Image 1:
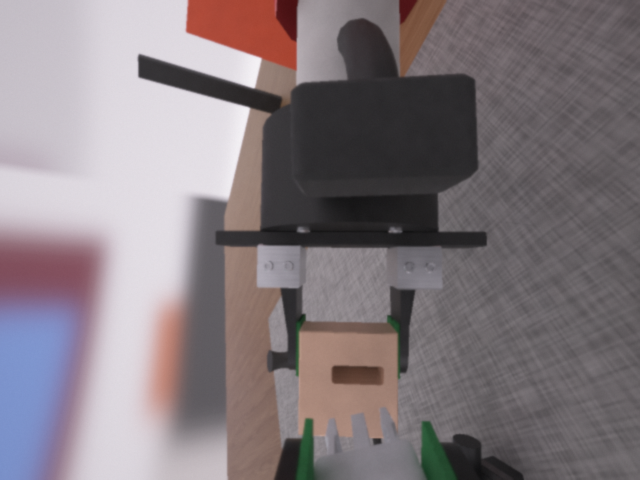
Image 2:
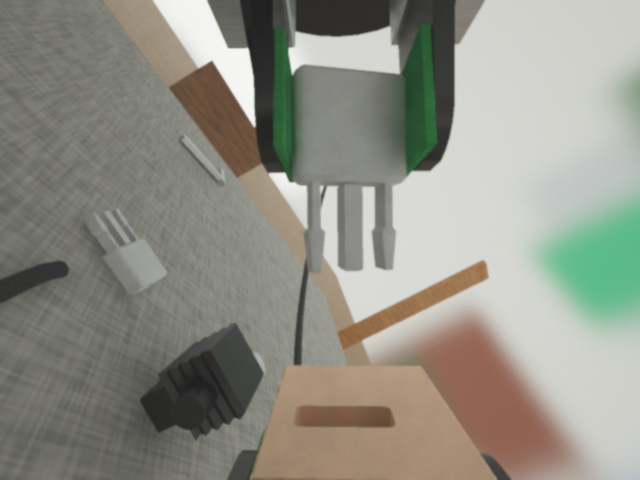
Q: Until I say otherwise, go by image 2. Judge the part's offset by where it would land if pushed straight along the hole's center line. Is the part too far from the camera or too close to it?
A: Too far from the camera, by 2 mm.
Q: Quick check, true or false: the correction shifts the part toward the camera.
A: True
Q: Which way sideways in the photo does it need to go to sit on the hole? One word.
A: left
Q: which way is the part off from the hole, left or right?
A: right
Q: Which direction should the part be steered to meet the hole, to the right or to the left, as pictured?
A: It should be steered to the left.
